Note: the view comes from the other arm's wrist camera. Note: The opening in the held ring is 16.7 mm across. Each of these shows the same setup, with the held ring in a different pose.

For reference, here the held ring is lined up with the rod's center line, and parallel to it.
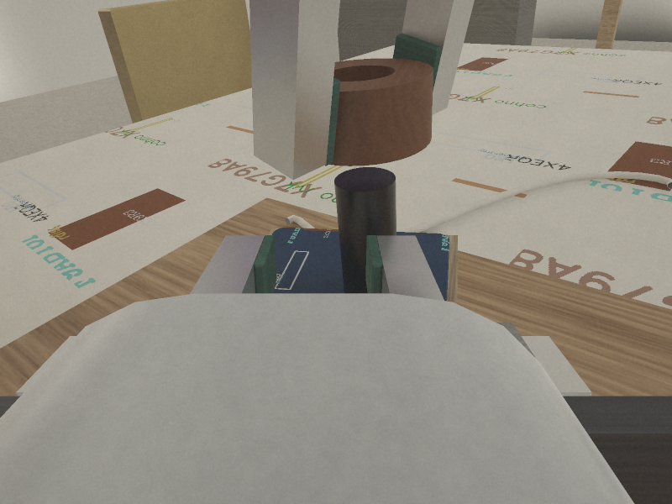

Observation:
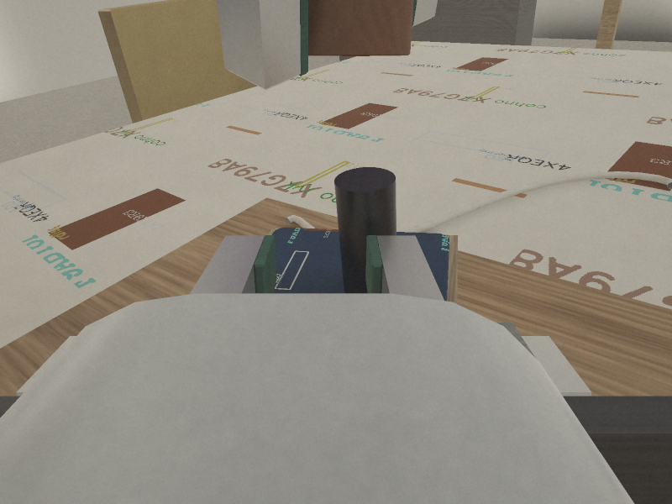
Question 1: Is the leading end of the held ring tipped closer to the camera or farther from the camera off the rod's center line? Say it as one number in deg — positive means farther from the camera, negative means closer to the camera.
-8
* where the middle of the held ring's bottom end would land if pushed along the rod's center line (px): [347, 173]

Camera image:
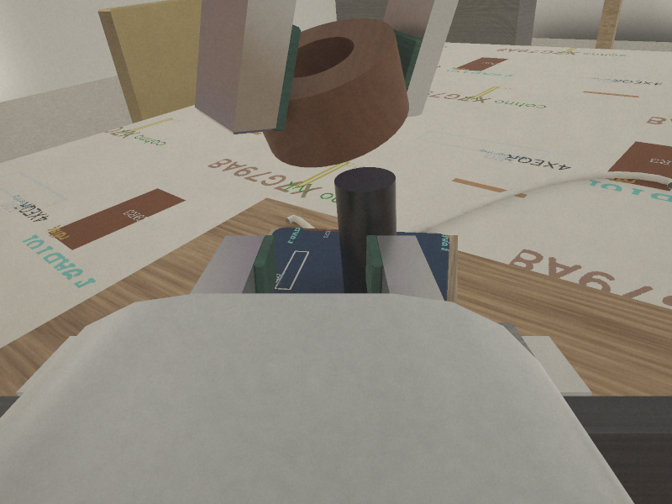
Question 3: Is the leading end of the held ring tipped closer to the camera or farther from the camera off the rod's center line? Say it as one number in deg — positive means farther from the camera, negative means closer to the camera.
14
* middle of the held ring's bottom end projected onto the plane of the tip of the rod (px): [342, 188]
